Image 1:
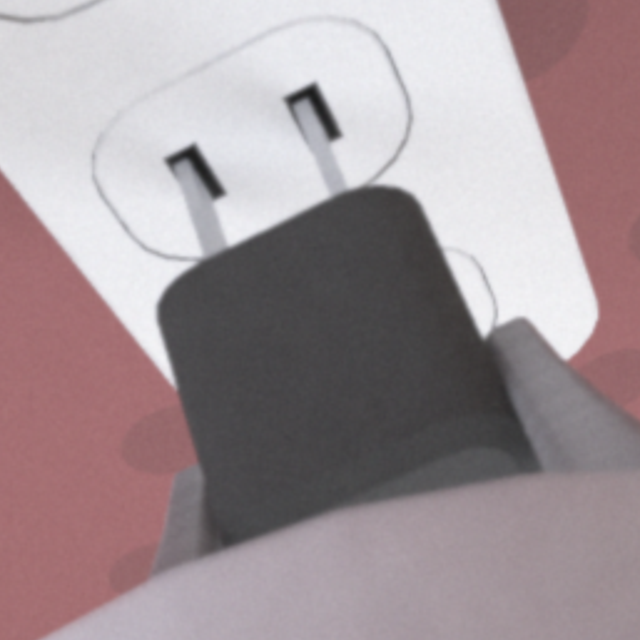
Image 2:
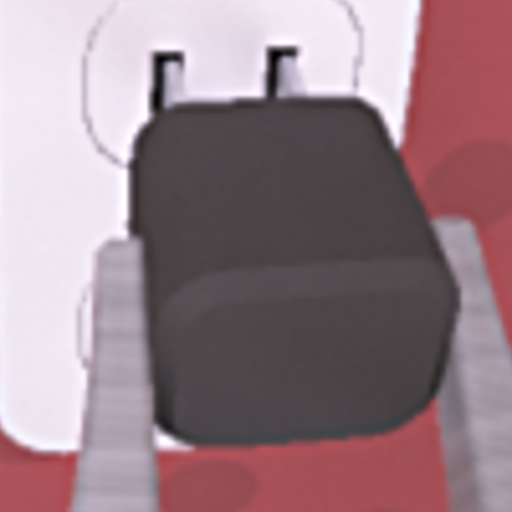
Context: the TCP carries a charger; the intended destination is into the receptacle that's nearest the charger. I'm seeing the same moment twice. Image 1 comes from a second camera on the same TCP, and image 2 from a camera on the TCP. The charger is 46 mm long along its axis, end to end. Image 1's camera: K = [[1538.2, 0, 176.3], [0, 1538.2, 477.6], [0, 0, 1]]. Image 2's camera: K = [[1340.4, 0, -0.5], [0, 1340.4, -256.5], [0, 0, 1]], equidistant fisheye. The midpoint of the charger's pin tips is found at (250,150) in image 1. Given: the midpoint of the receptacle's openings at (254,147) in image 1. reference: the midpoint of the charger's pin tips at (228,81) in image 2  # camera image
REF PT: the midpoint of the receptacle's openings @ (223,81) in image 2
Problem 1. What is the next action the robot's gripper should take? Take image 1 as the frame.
It's lined up and straight, so push it straight in.
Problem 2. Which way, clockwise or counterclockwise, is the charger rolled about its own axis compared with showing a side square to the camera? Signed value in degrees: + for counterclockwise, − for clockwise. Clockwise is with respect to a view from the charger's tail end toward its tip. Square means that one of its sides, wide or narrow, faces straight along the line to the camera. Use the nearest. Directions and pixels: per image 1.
6.6
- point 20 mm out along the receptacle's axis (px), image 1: (311,296)
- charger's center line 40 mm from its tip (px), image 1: (374,476)
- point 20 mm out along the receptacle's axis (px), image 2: (253,187)
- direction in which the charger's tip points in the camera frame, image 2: [0.00, -0.29, 0.96]
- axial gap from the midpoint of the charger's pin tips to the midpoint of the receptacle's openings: 0.1 mm
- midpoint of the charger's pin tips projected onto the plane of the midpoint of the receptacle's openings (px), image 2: (227,81)
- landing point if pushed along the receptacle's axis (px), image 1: (250,149)
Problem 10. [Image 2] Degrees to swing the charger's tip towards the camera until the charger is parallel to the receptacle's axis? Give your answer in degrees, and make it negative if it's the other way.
0.0
